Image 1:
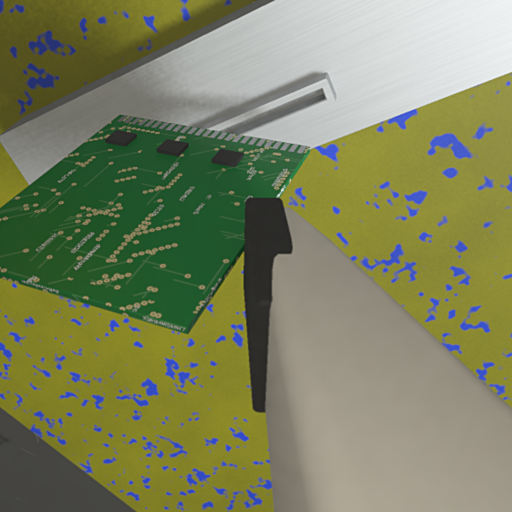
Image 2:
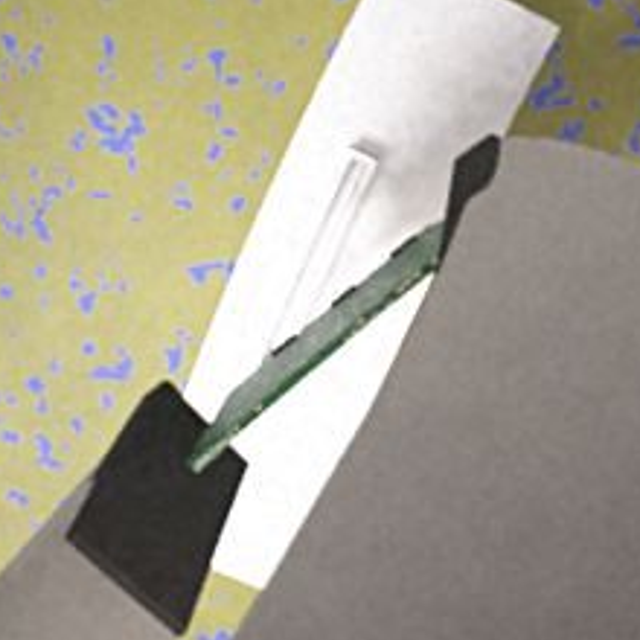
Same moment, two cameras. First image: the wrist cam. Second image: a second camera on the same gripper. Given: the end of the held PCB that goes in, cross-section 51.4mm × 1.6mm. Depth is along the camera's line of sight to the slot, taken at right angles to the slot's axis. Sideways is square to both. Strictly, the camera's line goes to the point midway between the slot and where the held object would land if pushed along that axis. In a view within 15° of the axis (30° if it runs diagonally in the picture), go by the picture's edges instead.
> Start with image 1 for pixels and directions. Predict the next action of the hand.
Swing the held PCB's rear end 10.2° right and 11.3° closer to the camera, pivoting on its leading end. Roll it 26.3° counterclockwise, as seen from its rear end. Move the held PCB 5.5 mm right and 4.7 mm farther from the camera. Then slide it straight in.
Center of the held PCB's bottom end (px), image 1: (210,132)
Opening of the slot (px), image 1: (233,131)
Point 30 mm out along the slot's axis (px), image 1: (213,176)
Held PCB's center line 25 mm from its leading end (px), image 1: (162,181)
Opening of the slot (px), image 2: (306,273)
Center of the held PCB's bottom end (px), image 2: (329,311)
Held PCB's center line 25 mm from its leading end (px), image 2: (335,317)
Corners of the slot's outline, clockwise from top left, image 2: (352,159), (364,165), (266,380), (254,375)
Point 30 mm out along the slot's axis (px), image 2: (288,311)
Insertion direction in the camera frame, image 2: [-0.10, -0.31, 0.94]
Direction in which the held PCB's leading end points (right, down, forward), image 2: [-0.23, -0.09, 0.97]
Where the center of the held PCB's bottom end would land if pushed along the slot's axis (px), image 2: (336,287)
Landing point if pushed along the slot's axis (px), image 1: (222,107)
